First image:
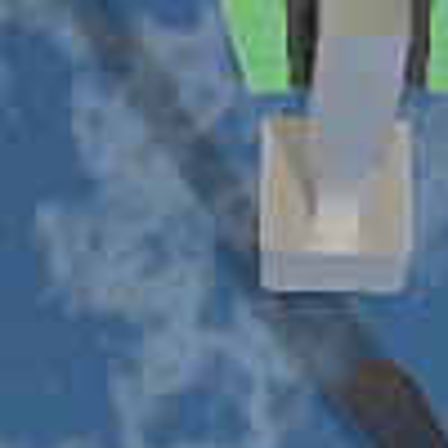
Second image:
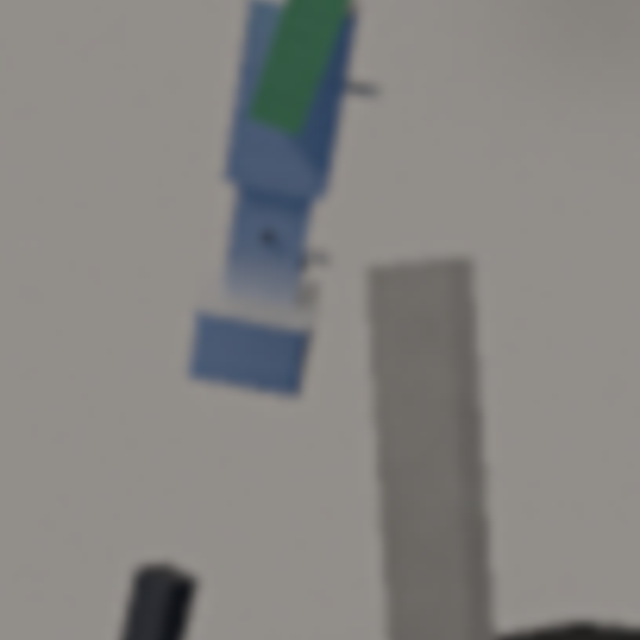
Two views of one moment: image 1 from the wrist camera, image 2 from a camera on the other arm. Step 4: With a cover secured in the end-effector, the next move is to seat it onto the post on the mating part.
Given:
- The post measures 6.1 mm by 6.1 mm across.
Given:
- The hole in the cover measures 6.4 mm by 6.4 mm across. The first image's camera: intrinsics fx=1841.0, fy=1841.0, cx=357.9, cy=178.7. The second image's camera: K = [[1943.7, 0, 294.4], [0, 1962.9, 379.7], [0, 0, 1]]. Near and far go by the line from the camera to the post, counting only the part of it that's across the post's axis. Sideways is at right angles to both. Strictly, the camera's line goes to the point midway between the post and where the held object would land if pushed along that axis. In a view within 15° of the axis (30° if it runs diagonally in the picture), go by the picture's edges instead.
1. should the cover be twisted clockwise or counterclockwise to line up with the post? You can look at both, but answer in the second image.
clockwise

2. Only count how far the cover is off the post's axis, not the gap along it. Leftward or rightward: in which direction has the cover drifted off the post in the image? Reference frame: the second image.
Rightward

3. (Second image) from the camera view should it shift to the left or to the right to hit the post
to the left

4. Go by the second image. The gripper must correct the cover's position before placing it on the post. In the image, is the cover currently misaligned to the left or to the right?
To the right

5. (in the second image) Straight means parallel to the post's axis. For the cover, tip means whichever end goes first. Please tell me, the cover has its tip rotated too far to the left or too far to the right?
Too far to the right.

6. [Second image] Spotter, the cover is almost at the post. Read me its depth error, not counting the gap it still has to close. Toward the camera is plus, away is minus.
+3.5 mm

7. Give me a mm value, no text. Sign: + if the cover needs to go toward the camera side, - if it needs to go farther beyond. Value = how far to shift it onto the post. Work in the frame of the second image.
-3.5

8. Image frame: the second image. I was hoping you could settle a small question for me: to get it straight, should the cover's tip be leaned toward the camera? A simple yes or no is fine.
Yes

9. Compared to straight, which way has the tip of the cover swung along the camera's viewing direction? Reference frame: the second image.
Away from the camera
